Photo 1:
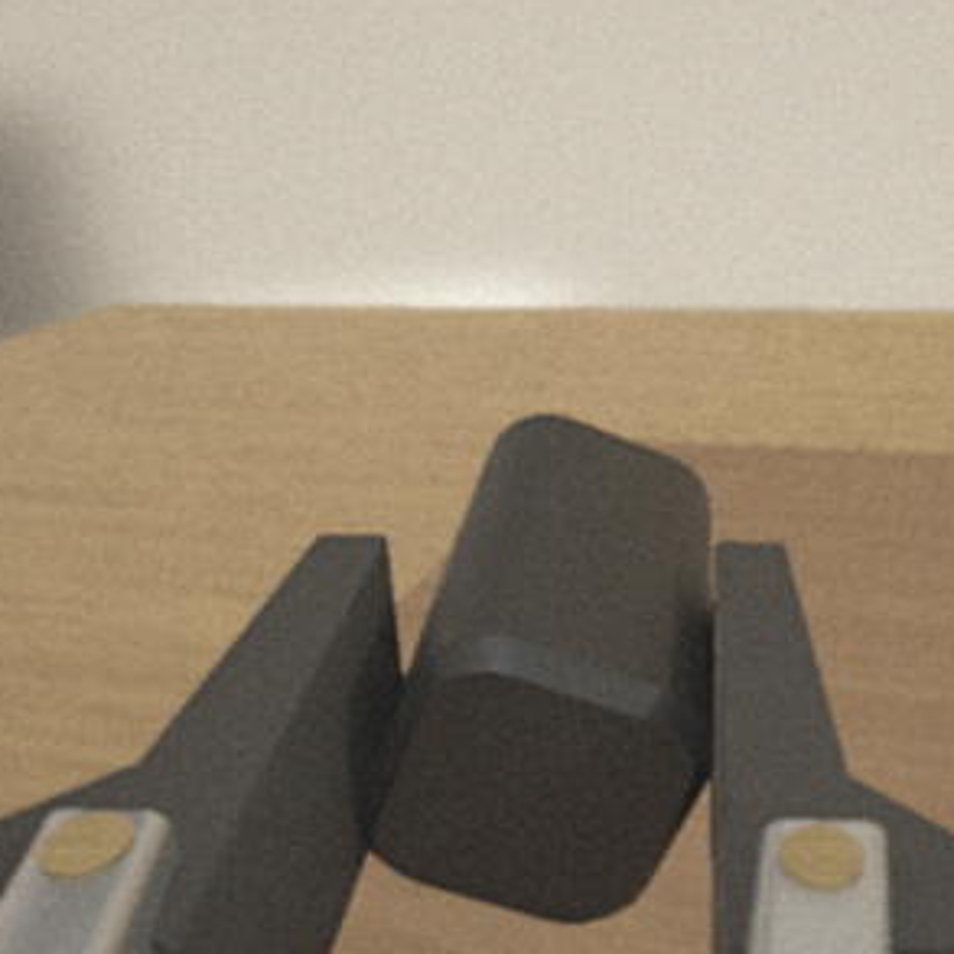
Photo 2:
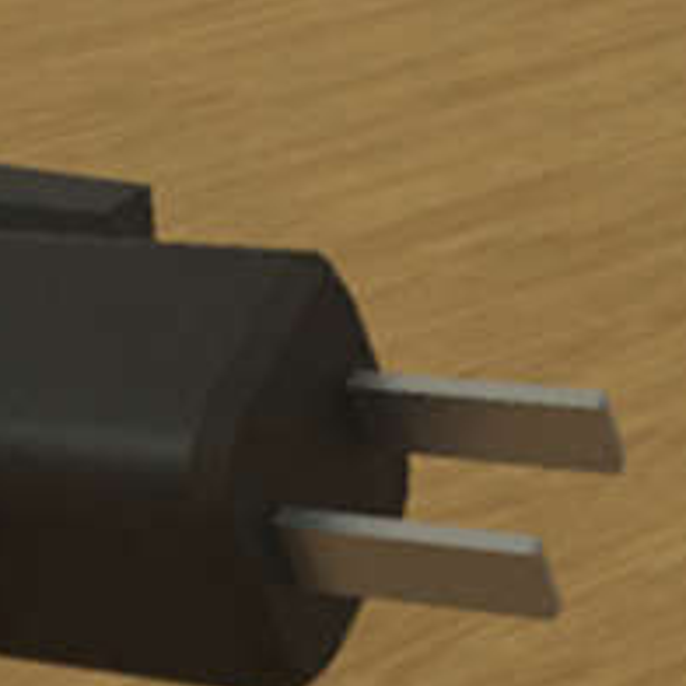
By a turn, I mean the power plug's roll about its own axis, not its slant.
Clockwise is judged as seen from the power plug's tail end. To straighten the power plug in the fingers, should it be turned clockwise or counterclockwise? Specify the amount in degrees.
Counterclockwise, 23°
